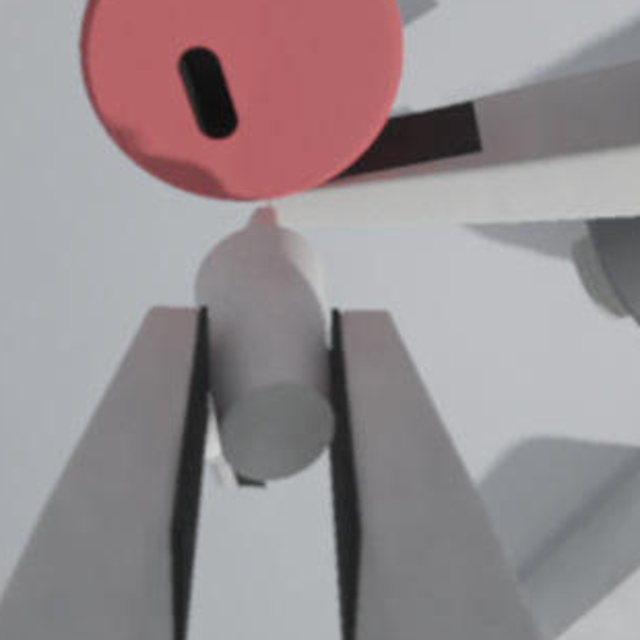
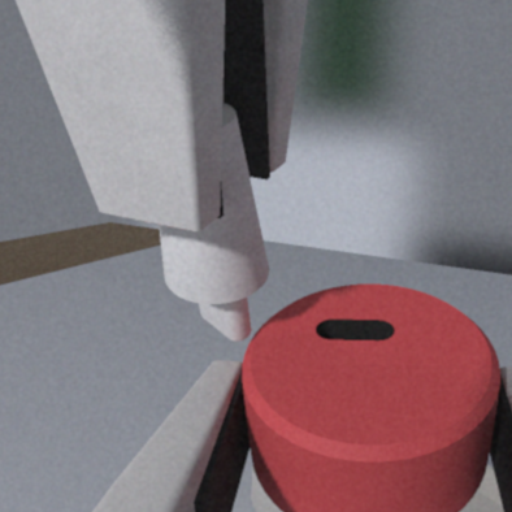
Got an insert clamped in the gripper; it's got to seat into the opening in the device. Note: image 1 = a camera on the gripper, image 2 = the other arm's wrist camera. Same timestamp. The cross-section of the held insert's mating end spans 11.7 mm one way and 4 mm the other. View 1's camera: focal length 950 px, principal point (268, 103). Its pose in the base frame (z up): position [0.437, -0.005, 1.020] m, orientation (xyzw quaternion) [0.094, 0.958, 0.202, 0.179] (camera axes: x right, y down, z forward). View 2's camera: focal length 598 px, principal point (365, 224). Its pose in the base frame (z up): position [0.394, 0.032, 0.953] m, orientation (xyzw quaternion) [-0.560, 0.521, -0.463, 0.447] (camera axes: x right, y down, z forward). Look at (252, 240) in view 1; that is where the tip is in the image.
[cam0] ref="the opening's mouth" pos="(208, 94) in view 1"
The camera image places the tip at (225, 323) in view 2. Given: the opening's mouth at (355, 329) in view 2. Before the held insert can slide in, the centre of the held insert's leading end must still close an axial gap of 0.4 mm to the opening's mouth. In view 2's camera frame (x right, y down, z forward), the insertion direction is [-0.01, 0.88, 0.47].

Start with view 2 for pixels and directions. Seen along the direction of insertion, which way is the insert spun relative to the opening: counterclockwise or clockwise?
It's spun clockwise.
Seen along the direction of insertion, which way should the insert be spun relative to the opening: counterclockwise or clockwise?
It should be spun counterclockwise.
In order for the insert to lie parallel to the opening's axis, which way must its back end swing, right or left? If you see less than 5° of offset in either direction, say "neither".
neither
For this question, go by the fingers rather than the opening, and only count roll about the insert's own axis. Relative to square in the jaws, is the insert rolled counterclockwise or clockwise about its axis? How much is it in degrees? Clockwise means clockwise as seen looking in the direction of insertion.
25° clockwise
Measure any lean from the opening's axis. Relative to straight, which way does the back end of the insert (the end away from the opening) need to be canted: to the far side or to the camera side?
Far side
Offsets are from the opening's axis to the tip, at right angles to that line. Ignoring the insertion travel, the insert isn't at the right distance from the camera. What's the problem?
It's too far from the camera.
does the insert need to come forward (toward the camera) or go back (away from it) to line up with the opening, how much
forward, 4.2 mm
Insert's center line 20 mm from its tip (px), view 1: (263, 328)
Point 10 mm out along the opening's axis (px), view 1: (204, 127)
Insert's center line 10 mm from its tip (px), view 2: (218, 275)
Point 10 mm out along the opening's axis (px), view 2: (355, 279)
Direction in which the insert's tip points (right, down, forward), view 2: [0.00, 0.85, 0.53]
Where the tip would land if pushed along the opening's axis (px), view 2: (225, 324)
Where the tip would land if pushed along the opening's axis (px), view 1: (252, 238)
